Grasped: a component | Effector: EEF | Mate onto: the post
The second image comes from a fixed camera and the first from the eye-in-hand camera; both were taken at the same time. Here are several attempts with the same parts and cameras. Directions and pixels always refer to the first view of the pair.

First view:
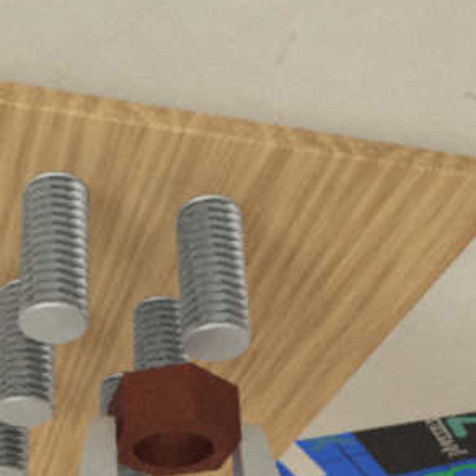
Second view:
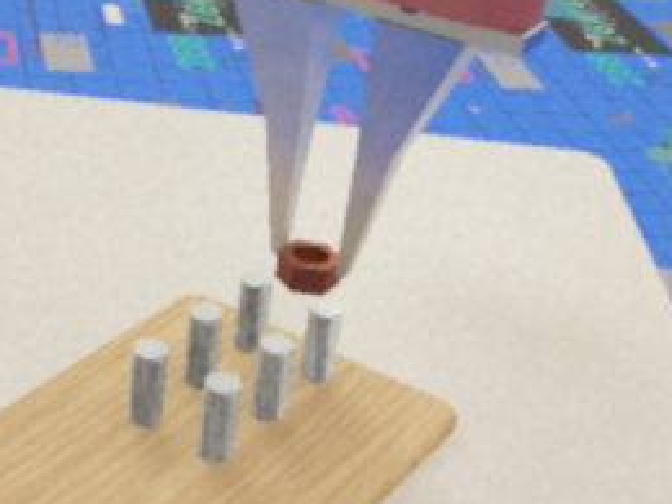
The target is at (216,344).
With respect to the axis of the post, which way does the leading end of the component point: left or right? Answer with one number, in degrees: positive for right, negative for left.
0
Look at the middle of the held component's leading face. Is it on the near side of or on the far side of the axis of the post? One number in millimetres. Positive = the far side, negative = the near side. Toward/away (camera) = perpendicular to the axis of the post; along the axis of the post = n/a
0.5
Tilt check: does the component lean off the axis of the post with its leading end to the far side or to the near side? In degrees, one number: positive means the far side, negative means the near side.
0

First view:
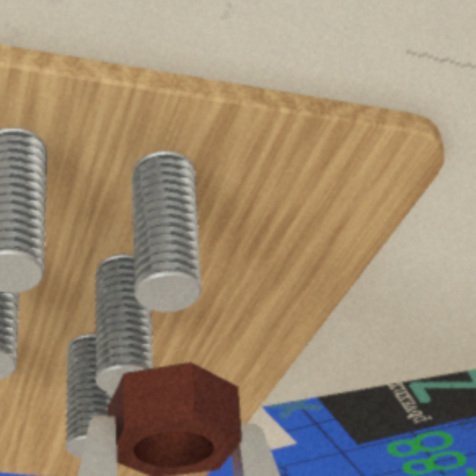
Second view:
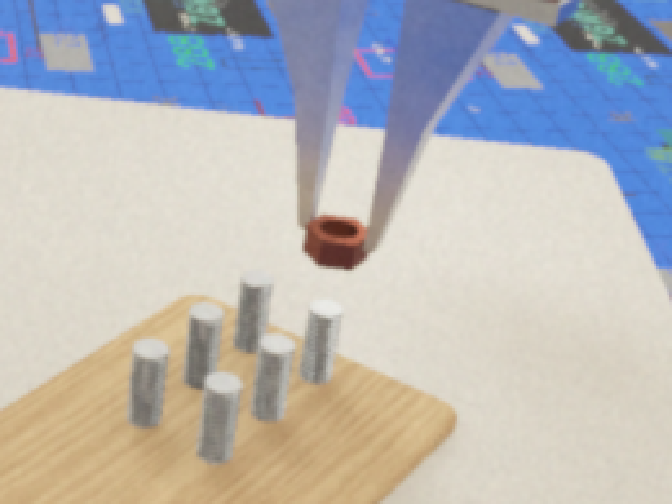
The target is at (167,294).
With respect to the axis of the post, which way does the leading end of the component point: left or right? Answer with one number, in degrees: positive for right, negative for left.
0
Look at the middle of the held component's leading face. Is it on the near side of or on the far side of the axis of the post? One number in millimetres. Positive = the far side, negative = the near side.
0.0
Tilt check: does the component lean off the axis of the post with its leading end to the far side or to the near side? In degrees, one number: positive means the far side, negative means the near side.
0

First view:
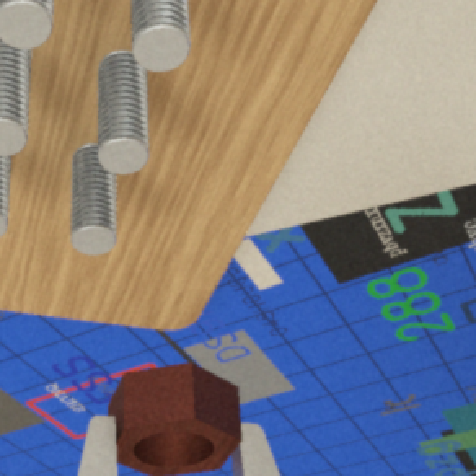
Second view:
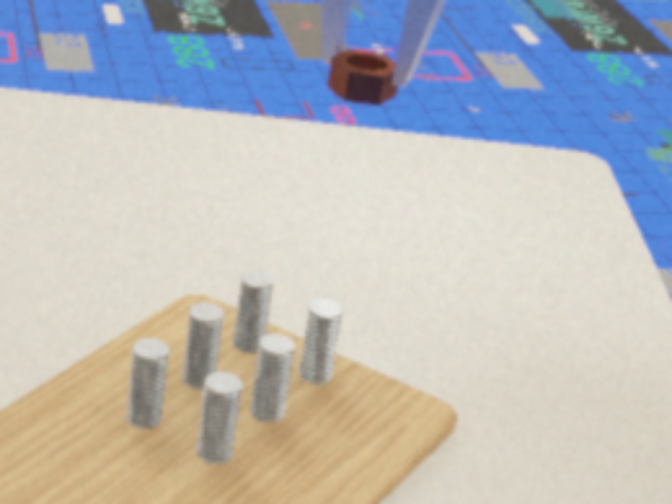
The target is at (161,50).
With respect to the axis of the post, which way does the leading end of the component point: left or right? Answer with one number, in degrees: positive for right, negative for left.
0
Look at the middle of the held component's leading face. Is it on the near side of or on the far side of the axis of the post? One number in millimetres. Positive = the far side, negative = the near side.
-0.1
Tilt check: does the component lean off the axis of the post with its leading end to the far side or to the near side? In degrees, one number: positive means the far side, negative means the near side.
0

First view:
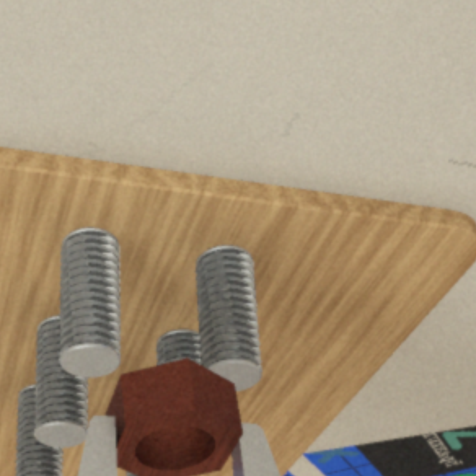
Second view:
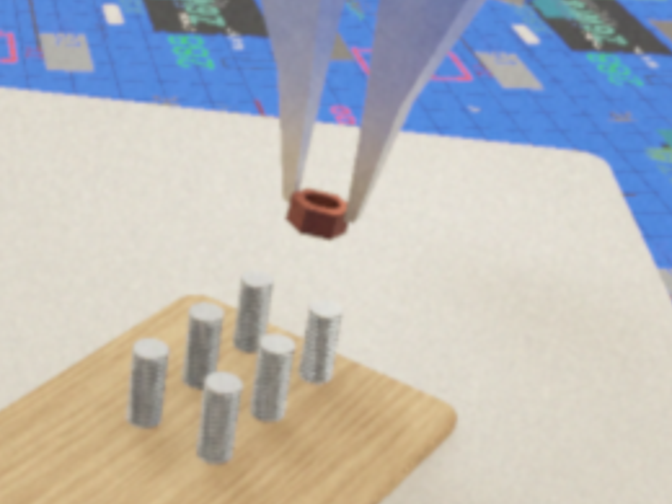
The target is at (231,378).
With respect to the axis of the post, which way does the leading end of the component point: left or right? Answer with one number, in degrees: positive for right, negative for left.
-5
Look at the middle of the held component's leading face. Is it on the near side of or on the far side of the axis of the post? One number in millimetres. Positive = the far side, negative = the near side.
-19.6
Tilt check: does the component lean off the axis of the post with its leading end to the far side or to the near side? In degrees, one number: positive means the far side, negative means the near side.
6

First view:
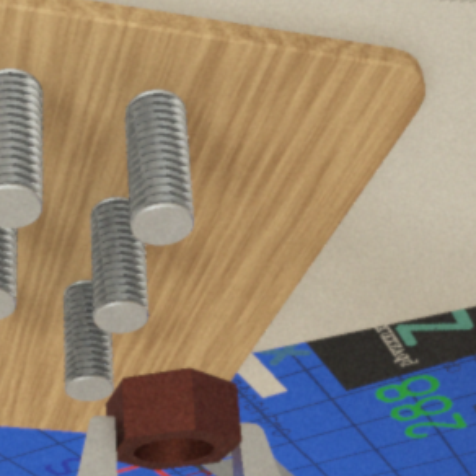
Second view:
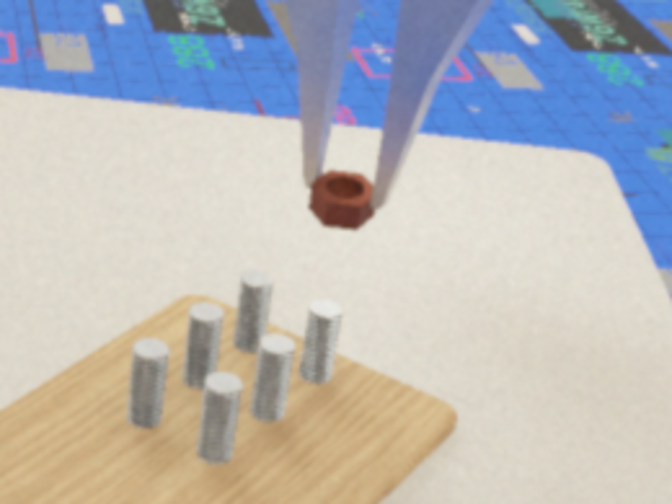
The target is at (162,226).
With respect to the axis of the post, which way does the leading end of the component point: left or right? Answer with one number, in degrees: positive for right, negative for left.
0
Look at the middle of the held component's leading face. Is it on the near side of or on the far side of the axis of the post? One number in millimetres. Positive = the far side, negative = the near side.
-1.6
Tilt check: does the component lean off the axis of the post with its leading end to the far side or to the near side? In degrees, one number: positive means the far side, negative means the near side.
-8

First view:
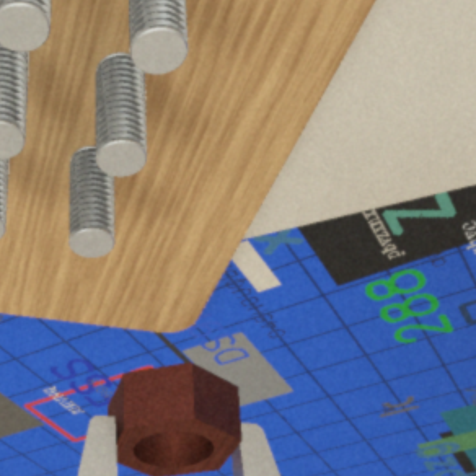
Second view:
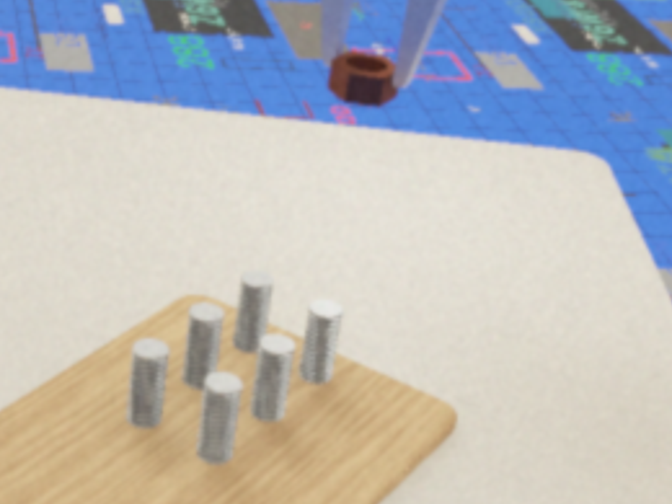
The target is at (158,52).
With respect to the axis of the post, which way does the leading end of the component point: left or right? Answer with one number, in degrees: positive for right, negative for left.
0
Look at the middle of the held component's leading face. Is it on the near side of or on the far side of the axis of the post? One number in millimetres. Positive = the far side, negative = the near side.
0.0
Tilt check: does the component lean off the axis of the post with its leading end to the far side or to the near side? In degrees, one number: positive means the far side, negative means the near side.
0
